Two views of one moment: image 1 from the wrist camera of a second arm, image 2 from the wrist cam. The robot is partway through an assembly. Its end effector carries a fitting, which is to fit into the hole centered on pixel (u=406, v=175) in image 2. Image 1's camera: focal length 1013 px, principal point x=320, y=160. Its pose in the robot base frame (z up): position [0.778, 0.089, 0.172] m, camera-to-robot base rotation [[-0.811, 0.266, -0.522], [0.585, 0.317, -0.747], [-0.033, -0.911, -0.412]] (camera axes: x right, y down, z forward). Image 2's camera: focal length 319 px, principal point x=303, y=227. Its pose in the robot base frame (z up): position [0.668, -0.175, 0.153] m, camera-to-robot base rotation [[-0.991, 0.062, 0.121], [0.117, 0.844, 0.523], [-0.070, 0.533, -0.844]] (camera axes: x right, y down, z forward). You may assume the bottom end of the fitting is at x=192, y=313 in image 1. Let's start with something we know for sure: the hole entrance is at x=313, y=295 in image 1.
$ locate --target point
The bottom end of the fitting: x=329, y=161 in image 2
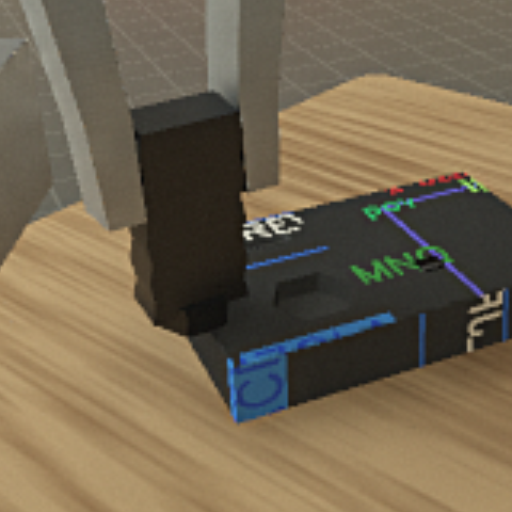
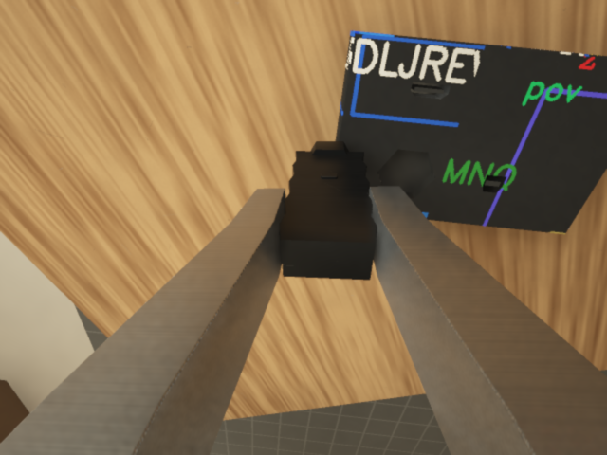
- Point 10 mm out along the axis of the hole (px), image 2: x=411, y=184
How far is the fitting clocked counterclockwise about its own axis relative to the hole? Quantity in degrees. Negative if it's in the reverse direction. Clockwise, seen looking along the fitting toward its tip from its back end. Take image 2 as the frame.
6
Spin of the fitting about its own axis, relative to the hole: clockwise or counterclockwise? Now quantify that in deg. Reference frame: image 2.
6 degrees counterclockwise
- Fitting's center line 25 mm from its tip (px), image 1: x=187, y=237
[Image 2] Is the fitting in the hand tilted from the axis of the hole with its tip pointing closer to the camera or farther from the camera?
Closer
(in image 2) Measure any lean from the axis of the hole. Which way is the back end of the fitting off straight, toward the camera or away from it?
Away from the camera, by 5°.
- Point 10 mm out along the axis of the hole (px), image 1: x=311, y=264
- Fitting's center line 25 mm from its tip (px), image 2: x=328, y=191
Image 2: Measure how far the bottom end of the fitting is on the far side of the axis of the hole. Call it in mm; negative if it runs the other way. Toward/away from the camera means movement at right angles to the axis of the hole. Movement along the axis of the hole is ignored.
-17.4
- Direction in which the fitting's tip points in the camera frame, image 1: [-0.01, 0.87, 0.49]
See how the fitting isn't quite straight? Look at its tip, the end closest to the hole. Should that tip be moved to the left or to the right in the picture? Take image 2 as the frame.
Left
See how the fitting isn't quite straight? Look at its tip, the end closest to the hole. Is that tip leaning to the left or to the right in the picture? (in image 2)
Right
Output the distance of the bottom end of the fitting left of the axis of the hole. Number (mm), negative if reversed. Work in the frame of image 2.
30.1
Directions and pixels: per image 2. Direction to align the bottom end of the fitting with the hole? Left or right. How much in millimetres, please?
30.1 mm right
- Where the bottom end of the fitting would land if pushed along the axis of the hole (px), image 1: x=193, y=320
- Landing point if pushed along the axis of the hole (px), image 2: x=329, y=159
